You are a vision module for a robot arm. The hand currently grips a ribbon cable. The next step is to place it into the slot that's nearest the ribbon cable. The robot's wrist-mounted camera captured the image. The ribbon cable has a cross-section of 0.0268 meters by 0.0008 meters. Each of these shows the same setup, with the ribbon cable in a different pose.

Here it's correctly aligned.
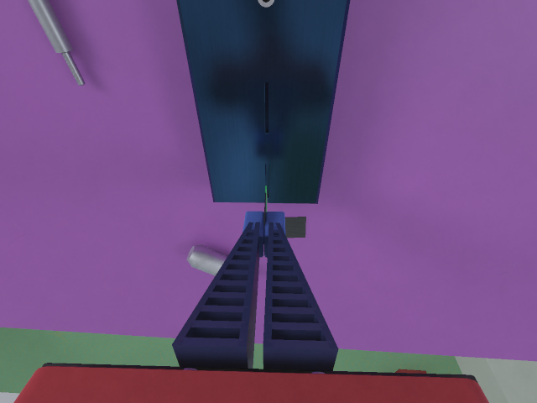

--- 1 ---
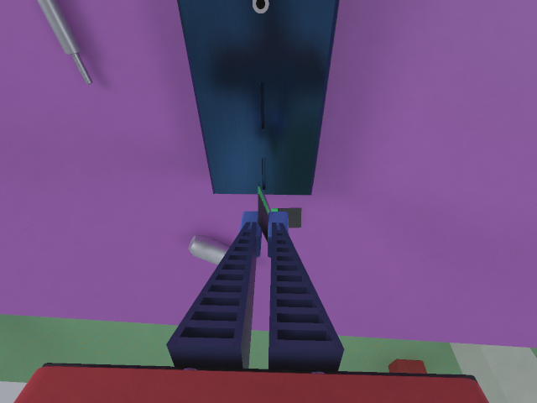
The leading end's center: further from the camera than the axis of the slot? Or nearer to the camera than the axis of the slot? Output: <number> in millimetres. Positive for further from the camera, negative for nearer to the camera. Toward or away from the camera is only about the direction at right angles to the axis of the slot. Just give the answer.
-5.0

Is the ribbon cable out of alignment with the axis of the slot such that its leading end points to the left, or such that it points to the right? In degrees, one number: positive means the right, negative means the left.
-3

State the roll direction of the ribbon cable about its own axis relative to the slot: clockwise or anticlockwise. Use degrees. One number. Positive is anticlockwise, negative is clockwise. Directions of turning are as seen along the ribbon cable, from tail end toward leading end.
16

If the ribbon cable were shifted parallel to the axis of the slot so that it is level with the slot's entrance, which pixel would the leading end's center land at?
(266, 169)

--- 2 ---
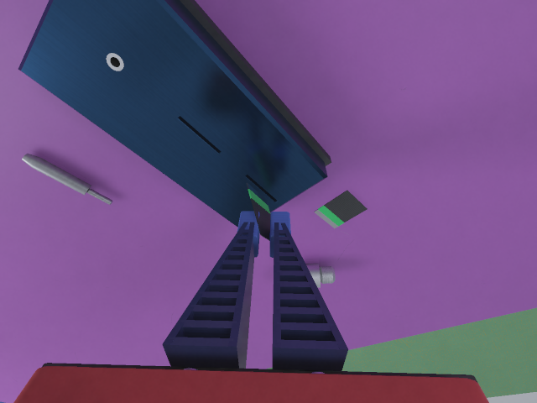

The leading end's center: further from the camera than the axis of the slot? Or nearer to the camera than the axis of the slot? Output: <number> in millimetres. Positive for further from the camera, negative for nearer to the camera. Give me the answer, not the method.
-4.5

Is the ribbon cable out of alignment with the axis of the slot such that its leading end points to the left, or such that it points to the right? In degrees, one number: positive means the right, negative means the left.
-18

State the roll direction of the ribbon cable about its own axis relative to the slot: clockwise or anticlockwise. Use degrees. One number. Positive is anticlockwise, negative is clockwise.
-16

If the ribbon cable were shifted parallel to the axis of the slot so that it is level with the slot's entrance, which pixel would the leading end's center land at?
(257, 183)

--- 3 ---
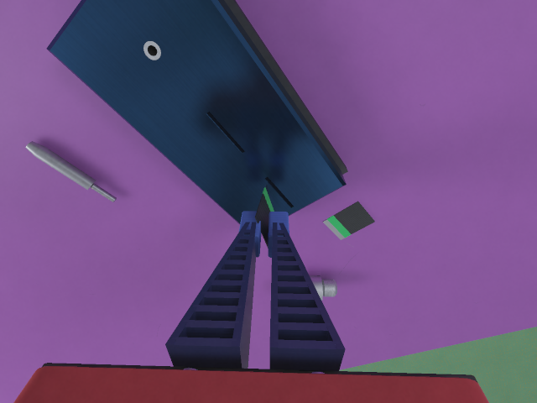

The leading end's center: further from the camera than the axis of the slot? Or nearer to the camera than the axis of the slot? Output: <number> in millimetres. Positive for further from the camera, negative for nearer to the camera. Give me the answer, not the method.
3.4

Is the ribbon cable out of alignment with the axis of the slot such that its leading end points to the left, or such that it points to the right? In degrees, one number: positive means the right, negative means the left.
9

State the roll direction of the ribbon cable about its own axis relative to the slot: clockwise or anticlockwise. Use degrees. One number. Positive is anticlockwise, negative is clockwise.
-19

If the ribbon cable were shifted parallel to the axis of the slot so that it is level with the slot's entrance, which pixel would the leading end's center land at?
(272, 197)
